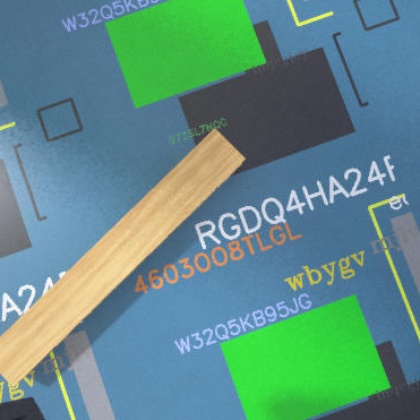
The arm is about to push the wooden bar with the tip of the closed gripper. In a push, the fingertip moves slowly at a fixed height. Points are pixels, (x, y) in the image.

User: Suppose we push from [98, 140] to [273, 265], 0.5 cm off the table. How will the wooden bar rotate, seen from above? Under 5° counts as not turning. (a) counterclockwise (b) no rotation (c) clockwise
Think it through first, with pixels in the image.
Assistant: In the image, it goes mostly right.
The center of mass is at [118, 254].
The push's line passes above the center of mass.
Pushing right, above the center of mass, turns it clockwise.
Answer: c
